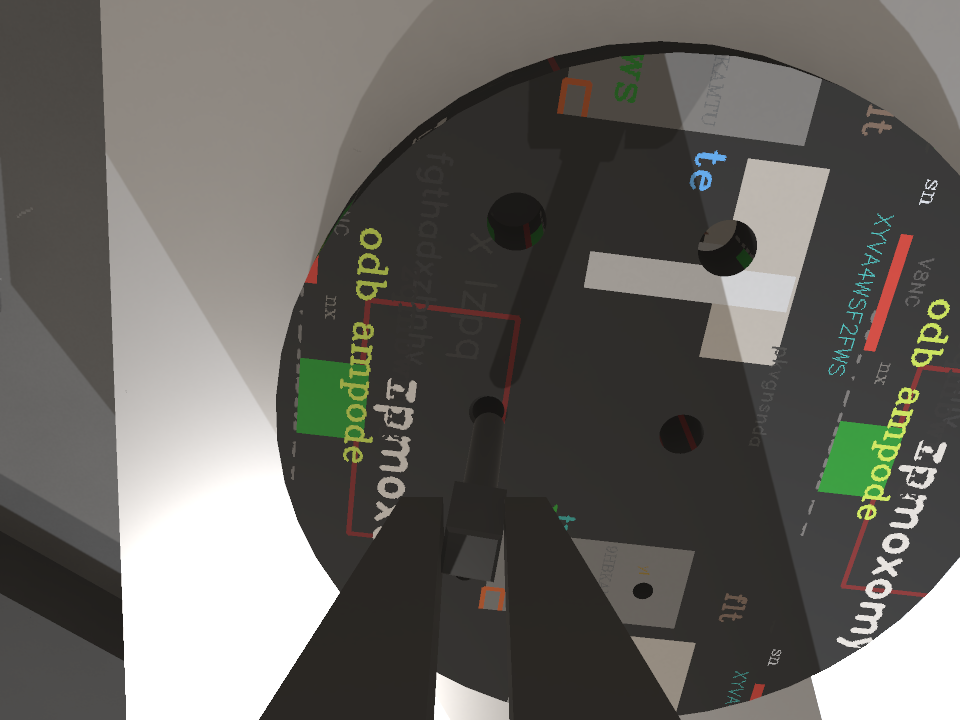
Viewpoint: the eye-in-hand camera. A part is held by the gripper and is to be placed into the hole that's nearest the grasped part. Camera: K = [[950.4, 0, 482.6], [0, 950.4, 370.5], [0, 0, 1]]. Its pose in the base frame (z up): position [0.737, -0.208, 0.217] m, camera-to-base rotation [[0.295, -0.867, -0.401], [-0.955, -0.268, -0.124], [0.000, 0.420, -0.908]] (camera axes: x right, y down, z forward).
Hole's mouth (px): [488, 412]
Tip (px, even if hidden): [489, 424]
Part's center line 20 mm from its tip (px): [480, 486]
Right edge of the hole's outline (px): [504, 411]
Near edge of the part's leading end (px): [489, 414]
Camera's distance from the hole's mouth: 16.0 cm
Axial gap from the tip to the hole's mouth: 4.5 mm
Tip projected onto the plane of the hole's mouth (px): [489, 412]

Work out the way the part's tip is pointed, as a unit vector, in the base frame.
[0.00, -0.08, -1.00]

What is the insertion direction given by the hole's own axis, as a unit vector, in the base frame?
[0.00, 0.00, -1.00]

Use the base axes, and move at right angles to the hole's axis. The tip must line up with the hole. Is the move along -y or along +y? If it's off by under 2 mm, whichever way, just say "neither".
neither

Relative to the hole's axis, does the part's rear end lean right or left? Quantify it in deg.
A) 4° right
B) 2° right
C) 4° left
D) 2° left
C

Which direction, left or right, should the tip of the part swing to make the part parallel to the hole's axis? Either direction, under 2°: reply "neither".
Left

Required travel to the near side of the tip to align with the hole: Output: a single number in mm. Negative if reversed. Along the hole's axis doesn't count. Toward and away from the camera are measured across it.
0.0

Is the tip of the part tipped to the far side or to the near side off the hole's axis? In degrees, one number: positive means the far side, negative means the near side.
1
